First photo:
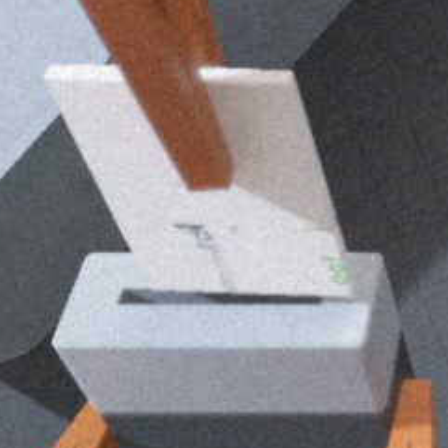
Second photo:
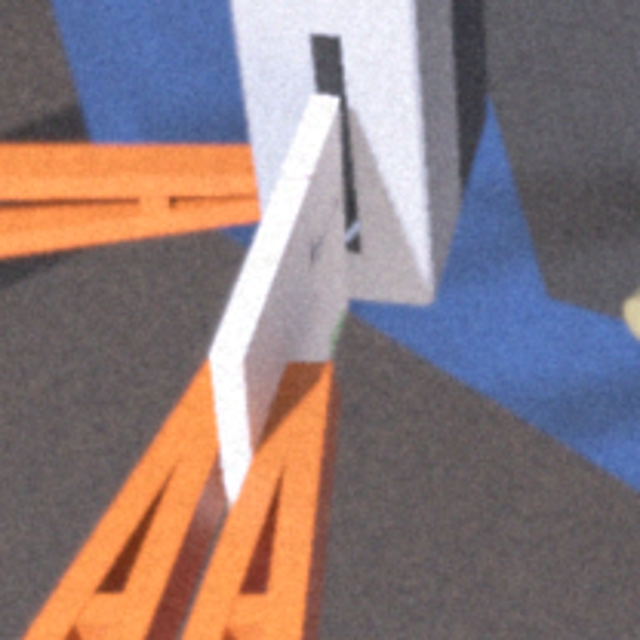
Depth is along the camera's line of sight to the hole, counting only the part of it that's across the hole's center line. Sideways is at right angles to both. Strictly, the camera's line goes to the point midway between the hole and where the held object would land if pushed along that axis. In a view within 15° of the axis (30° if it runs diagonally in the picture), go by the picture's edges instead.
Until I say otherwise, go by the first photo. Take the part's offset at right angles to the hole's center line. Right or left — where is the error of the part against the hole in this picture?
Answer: Right
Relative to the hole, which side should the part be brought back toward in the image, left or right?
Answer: Left
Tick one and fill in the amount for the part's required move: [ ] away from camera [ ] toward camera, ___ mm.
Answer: Away from camera, 2.5 mm
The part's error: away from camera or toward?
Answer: Toward the camera.
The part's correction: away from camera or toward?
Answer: Away from the camera.
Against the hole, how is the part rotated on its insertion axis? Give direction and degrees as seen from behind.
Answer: Clockwise 3°
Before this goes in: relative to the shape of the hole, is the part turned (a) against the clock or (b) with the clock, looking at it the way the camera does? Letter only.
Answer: b
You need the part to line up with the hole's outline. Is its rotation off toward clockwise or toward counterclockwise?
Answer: It's off toward clockwise.
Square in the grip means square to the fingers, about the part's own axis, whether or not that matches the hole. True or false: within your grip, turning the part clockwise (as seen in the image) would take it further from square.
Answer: True
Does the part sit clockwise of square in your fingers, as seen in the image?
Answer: Yes
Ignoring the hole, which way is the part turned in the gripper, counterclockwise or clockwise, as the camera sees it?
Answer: It's turned clockwise in the gripper.
